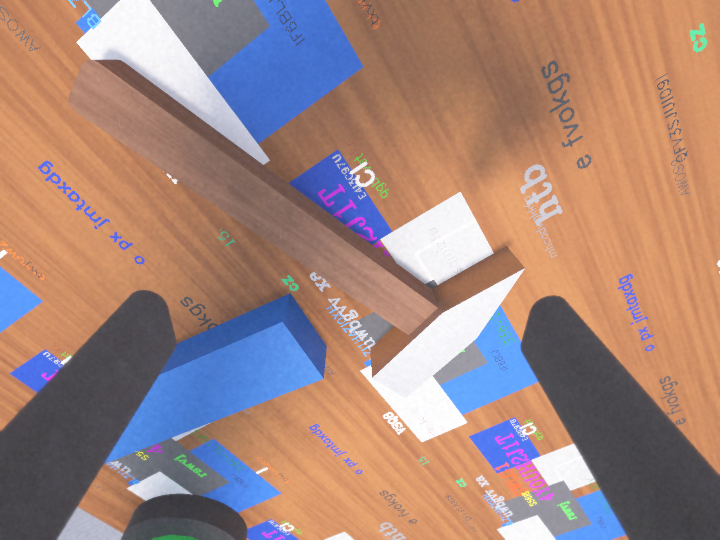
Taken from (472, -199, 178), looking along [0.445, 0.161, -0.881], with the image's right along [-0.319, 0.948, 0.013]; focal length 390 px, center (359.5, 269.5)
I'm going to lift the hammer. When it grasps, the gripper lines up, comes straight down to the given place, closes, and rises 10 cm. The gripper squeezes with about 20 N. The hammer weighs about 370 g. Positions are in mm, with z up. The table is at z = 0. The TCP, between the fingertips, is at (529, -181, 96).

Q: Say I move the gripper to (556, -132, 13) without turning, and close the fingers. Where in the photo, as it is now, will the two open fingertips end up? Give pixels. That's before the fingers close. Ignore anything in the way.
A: (339, 289) and (519, 291)

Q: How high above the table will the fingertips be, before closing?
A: 13 mm

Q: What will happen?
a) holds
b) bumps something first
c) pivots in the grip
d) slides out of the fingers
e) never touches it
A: b
